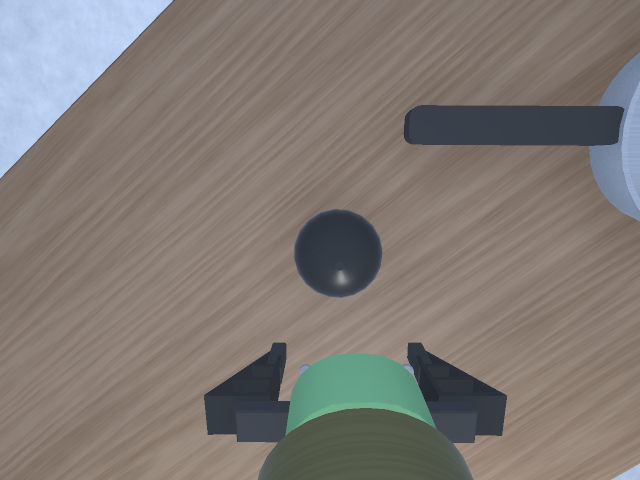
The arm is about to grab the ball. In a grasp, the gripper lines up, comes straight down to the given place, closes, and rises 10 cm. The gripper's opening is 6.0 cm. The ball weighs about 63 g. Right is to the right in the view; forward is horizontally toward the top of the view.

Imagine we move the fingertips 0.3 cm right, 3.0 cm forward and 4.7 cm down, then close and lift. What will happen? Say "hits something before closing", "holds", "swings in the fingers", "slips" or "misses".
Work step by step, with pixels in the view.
Open fingertips: (299, 265) and (397, 265)
Their height above the table: 5.0 cm
Way in: clear.
The fingers overlap it by 0.8 cm from their tips.
They meet a corner or a slope.
That's too steep for friction to hold.
Answer: slips
